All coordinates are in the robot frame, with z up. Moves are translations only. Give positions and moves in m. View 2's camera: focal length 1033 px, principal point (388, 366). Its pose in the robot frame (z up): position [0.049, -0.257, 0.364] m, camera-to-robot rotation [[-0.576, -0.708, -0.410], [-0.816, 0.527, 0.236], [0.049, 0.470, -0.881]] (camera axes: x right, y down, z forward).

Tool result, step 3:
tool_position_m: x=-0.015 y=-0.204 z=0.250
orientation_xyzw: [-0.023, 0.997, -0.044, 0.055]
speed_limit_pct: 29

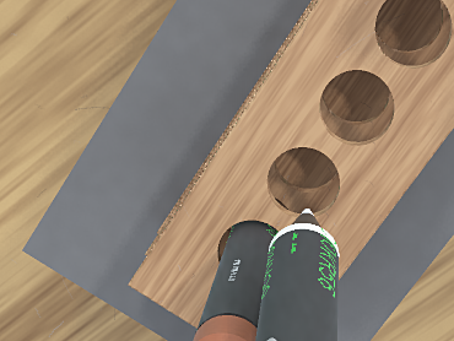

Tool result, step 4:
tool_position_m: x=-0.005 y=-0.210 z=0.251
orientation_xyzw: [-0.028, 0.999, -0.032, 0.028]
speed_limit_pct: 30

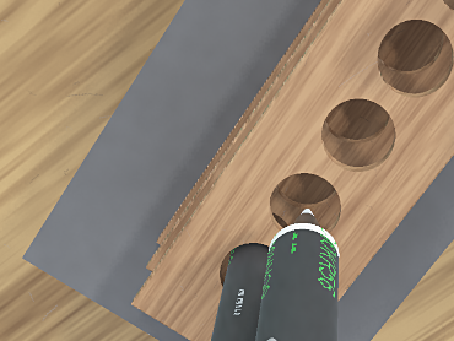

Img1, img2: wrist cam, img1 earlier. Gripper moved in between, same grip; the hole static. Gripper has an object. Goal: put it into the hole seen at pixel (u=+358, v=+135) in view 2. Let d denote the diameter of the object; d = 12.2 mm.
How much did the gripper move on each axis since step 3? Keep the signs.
x=0.010 y=-0.006 z=0.001
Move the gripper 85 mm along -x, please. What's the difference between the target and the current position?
x=-0.085 y=0.000 z=0.000
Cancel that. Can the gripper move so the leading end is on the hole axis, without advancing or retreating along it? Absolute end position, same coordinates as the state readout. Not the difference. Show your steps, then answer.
Now at x=-0.005 y=-0.210 z=0.251
Move by x=0.001 y=-0.013 z=0.000
x: -0.005 + 0.001 = -0.004
y: -0.210 - 0.013 = -0.223
z: 0.251 + 0.000 = 0.251
Answer: x=-0.004 y=-0.223 z=0.251
